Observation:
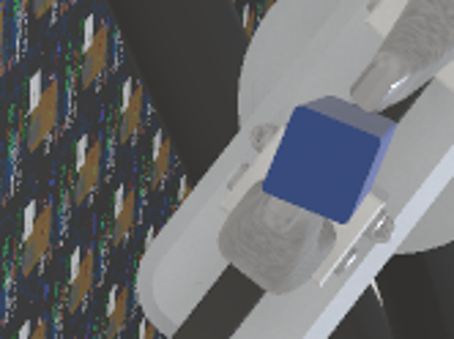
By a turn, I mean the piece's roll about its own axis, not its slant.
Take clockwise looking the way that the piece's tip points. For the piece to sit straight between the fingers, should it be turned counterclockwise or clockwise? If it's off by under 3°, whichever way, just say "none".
counterclockwise
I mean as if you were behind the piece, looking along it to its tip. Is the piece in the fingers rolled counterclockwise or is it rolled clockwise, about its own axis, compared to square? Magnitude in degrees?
clockwise, 16°
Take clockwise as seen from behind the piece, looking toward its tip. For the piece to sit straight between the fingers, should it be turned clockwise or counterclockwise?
counterclockwise
